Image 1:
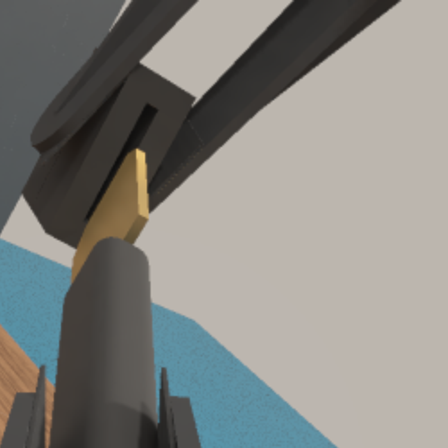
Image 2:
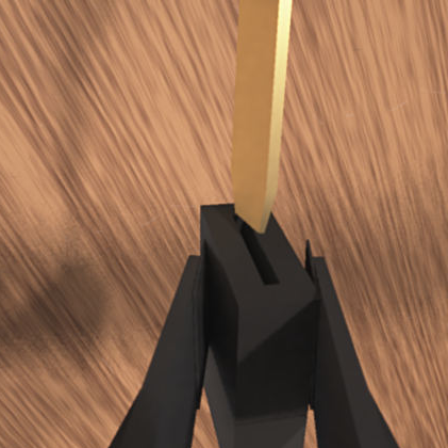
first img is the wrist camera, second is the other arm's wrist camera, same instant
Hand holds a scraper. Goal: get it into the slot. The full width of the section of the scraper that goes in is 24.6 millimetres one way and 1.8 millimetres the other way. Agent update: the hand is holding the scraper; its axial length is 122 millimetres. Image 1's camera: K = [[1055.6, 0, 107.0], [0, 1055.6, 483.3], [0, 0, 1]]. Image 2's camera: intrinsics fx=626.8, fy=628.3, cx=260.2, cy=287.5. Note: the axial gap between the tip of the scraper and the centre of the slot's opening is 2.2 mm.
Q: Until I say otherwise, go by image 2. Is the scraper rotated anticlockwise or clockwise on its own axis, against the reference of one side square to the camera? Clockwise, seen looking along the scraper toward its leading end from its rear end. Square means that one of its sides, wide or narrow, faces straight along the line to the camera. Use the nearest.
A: Anticlockwise

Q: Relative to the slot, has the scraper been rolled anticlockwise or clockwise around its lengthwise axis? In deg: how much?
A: Anticlockwise, 1 deg

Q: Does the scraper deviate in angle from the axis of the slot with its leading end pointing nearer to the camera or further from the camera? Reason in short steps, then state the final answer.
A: If it were straight, the scraper would be seen about 63° from end-on
It's seen about 77° from end-on
Its rear end leans 77 - 63 = 14° further from the camera, so its leading end points nearer to the camera
So: Nearer

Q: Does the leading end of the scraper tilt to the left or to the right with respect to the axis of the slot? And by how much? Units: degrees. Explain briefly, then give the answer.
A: Leading end at (248, 222)
30 mm back along its center line: (259, 50)
If it were straight, that would be at (256, 54)
The difference has a component of 3.1 px to the right
At about 6.04 px/mm, that's 3.1 / 6.04 = 0.5 mm
Its rear end leans asin(0.5 / 30) = 1° that way, so its leading end points to the left
So: Left, 1 deg

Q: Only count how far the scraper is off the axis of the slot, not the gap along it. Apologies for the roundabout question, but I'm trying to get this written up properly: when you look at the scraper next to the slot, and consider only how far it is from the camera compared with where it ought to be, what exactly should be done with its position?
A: Move it closer to the camera

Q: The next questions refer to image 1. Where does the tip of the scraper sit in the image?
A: (108, 192)

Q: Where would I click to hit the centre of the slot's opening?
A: (120, 166)

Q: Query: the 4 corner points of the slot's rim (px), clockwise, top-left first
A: (146, 102), (158, 109), (94, 228), (82, 221)

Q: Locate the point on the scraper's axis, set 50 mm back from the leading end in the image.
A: (105, 304)

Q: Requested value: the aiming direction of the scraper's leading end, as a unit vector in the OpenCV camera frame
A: [0.01, -0.58, 0.82]

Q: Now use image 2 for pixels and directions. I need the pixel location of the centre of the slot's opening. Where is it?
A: (254, 246)

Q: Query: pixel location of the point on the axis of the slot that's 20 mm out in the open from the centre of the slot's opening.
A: (259, 140)

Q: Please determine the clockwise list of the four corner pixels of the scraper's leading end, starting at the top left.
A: (235, 212), (239, 212), (264, 233), (259, 233)

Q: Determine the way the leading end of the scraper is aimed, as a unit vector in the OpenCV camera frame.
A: [-0.07, 0.95, 0.32]

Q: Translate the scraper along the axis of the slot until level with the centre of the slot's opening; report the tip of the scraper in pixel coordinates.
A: (248, 232)

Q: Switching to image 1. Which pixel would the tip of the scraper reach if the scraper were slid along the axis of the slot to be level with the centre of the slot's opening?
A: (106, 190)
